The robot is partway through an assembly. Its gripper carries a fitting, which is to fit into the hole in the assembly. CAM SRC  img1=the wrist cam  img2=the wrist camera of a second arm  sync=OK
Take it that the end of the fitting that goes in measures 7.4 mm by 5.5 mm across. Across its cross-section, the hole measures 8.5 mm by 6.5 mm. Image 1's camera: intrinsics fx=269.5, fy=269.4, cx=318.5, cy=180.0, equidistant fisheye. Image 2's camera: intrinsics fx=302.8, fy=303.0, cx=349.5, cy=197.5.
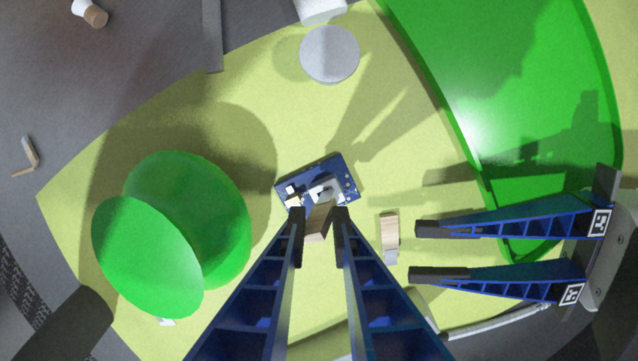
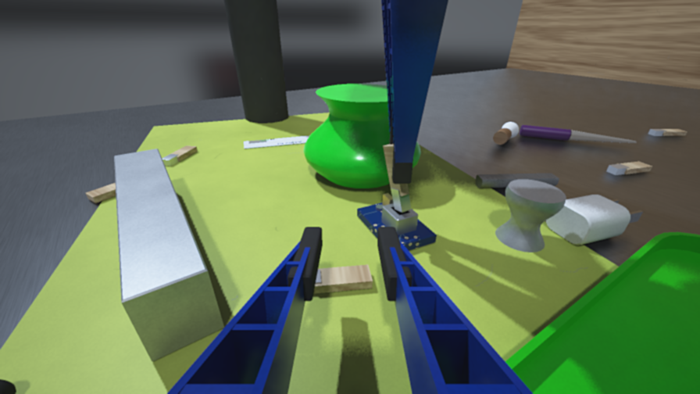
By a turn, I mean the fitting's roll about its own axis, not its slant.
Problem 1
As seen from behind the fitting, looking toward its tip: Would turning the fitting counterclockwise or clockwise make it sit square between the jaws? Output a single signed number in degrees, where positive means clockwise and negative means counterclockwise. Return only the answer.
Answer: 26
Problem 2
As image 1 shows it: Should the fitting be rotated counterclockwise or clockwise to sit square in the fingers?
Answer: Clockwise
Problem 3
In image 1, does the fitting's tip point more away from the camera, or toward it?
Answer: Away
